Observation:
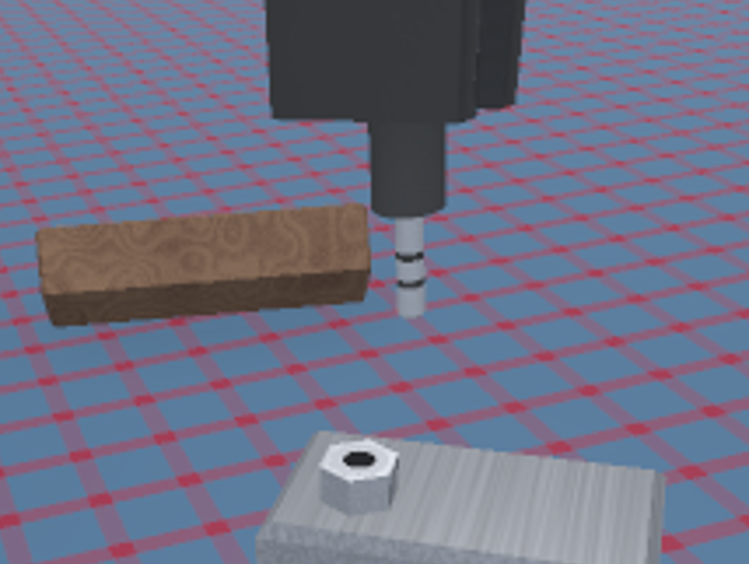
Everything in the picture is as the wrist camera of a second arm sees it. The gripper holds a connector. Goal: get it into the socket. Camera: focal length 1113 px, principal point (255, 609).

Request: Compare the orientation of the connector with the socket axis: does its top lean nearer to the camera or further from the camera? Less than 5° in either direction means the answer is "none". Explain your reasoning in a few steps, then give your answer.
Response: If it were straight, the connector would be seen about 66° from end-on
It's seen about 67° from end-on
Its top leans 67 - 66 = 1° further from the camera, so its lower end points nearer to the camera
Answer: none

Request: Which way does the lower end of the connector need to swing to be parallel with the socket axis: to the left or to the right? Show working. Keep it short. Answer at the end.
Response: Lower end at (411, 315)
20 mm back along its center line: (407, 155)
If it were straight, that would be at (418, 156)
The difference has a component of 10.6 px to the left
At about 8.48 px/mm, that's 10.6 / 8.48 = 1.2 mm
Its top leans asin(1.2 / 20) = 3° that way, so its lower end points to the right
Answer: left

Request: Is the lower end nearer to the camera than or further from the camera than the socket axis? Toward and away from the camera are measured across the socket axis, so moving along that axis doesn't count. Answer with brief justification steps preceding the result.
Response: Lower end at (411, 315), socket at (359, 459)
Gap along the axis ≈ 11.8 mm
Pushed straight in, it lands at (408, 397)
Its miss has a component of 63.2 px further from the camera
Scale that way ≈ 3.82 px/mm
Offset = 63.2 / 3.82 = 16.5 mm
Answer: further

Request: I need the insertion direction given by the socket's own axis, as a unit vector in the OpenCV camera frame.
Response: [0.05, 0.78, 0.63]

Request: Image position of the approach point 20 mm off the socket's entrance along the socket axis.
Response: (361, 309)

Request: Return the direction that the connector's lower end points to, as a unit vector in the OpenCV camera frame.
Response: [0.11, 0.80, 0.60]

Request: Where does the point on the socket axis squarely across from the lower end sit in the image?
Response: (360, 374)
